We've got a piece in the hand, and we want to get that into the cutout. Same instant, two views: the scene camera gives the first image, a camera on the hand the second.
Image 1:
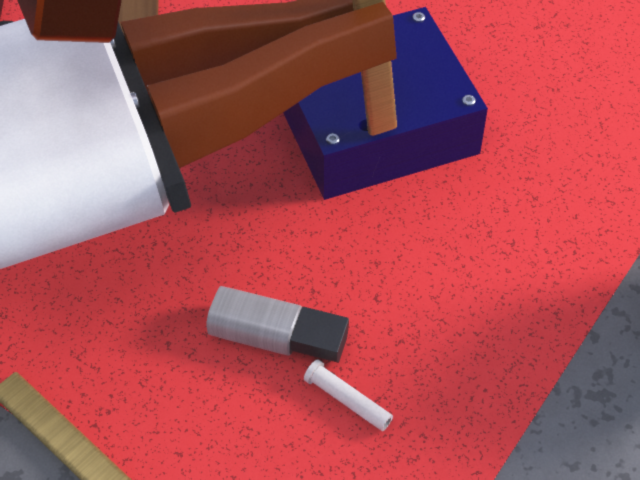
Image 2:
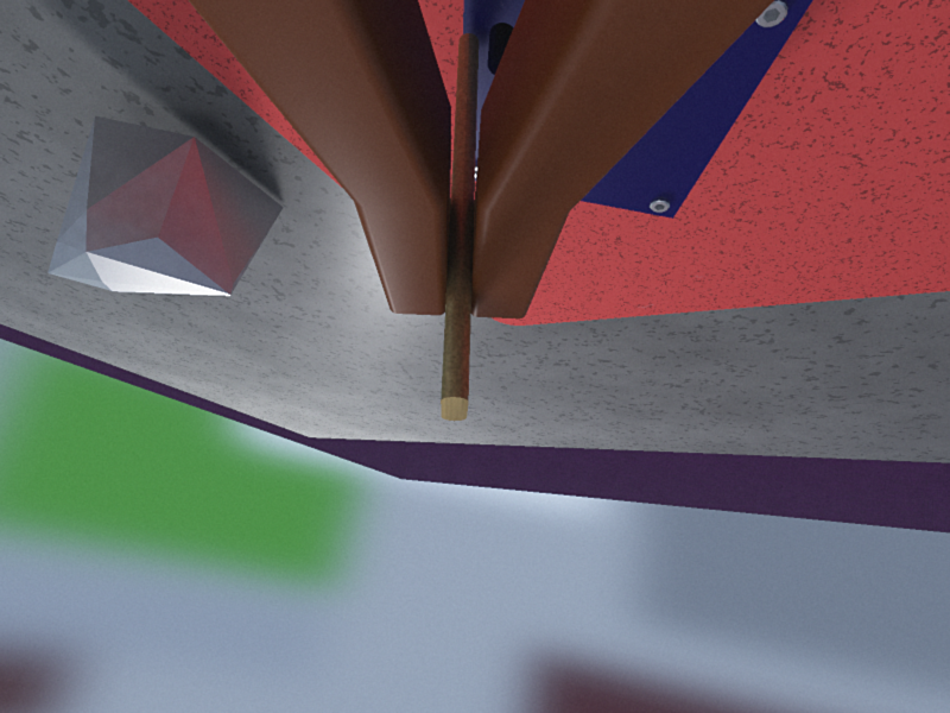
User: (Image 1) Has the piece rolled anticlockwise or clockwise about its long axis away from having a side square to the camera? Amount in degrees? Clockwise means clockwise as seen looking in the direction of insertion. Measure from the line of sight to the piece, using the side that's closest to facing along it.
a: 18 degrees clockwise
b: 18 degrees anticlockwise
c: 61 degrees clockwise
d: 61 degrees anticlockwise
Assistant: b
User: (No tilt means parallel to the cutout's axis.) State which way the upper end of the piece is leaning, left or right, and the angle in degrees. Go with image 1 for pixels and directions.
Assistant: Left, 7 degrees
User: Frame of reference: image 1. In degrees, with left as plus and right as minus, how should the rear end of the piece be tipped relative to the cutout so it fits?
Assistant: -7°
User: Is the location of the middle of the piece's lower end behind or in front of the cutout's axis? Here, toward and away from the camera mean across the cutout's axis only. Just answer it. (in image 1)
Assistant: in front
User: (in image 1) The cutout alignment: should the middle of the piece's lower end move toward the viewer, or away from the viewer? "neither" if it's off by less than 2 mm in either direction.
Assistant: away
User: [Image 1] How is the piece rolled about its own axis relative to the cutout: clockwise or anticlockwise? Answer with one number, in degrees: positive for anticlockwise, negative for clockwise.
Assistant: 0
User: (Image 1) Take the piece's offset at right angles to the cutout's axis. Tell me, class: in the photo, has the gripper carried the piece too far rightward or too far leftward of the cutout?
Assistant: It has carried it too far rightward.
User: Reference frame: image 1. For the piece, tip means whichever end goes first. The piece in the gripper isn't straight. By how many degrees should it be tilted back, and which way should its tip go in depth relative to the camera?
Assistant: 7°, tip away from the camera
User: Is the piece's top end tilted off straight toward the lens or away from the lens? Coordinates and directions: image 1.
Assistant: Away from the lens, 7 degrees.
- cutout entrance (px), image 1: [375, 122]
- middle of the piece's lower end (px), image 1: [382, 128]
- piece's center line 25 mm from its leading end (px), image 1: [376, 75]
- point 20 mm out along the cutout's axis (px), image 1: [376, 85]
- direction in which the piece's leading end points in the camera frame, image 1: [0.12, 0.69, 0.72]
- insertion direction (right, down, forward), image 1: [0.01, 0.58, 0.81]
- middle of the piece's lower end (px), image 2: [468, 58]
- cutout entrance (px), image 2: [501, 51]
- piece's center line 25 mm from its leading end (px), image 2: [464, 154]
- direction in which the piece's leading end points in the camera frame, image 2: [0.02, -0.92, 0.40]
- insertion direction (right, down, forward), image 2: [0.19, -0.92, 0.35]
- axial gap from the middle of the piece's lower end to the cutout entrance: 3.3 mm
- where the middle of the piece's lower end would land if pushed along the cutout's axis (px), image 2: [471, 47]
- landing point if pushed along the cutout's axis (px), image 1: [382, 134]
